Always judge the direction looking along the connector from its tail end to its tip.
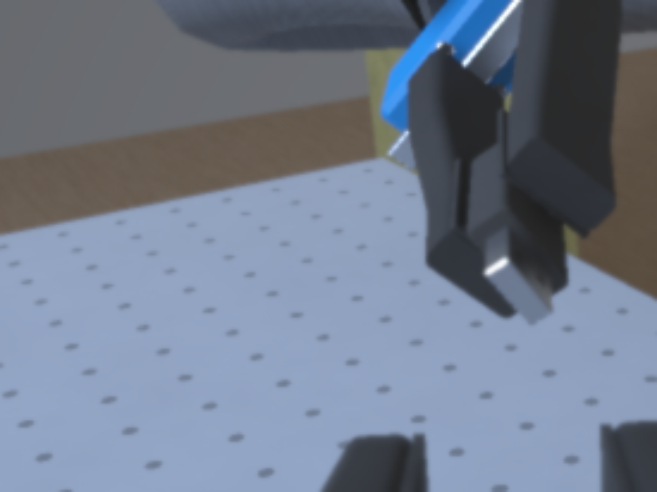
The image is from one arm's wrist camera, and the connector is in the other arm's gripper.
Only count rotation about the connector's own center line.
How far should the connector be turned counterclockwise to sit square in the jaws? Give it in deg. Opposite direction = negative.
-14
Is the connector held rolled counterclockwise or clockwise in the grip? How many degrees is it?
counterclockwise, 14 degrees
